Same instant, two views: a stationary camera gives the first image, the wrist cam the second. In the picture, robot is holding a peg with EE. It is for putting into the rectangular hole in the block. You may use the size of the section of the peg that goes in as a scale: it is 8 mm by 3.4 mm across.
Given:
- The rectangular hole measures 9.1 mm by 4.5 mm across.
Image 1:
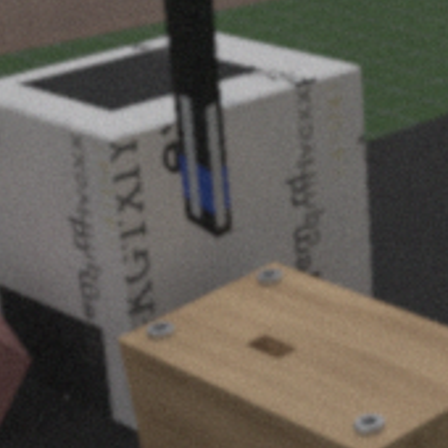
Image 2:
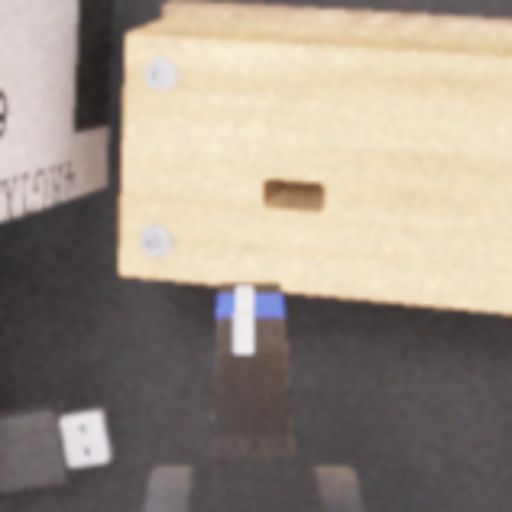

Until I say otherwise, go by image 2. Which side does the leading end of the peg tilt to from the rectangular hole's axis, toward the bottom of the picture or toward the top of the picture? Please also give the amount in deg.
Up, 4 degrees
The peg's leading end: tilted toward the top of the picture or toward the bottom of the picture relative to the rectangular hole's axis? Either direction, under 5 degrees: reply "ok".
ok
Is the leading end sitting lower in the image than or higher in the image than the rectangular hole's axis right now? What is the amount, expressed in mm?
Lower, 7.3 mm
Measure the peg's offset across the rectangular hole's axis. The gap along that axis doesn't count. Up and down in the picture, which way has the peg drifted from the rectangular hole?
Down
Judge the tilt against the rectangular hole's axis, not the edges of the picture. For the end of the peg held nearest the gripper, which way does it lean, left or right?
right
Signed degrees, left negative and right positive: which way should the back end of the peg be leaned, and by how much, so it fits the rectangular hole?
-13°
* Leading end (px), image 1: (209, 226)
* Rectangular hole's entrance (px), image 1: (271, 346)
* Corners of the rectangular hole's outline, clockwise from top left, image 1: (244, 344), (264, 334), (299, 348), (278, 359)
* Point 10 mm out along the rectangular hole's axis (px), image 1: (261, 293)
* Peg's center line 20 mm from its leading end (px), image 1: (198, 117)
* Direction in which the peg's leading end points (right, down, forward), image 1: [0.02, 0.75, 0.66]
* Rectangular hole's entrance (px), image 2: (293, 195)
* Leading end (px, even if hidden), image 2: (250, 293)
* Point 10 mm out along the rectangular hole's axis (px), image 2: (279, 211)
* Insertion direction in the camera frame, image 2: [0.22, -0.06, 0.97]
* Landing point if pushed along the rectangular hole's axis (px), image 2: (287, 245)
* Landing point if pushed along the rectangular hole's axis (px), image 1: (235, 363)
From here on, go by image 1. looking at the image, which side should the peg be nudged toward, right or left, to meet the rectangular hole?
right
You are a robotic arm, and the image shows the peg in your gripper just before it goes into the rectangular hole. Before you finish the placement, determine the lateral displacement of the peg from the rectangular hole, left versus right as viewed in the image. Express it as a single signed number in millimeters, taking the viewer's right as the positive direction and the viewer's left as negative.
-6.4 mm
